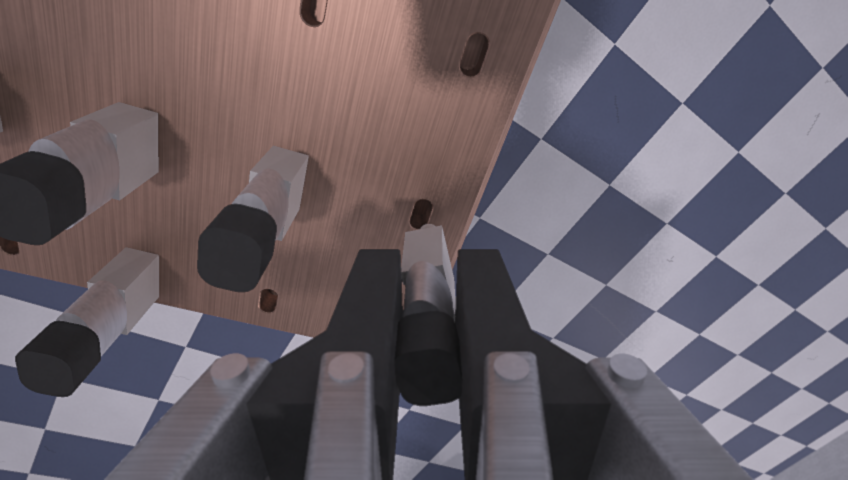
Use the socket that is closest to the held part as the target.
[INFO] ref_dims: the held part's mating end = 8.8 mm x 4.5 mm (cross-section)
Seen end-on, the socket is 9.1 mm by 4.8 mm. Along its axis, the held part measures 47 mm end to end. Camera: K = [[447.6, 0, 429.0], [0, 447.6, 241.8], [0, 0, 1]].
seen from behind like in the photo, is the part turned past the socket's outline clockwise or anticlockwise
anticlockwise

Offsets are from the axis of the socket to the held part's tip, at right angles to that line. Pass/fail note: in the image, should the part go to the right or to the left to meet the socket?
To the left

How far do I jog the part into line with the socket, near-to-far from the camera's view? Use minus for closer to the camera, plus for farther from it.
-3.4 mm

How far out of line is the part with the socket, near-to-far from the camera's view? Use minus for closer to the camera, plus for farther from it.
+3.4 mm

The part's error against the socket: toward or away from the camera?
Away

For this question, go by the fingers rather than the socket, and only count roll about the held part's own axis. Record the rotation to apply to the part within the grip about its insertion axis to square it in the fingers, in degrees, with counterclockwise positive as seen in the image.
-12°

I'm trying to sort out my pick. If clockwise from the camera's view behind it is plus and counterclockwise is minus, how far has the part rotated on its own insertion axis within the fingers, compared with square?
-12°
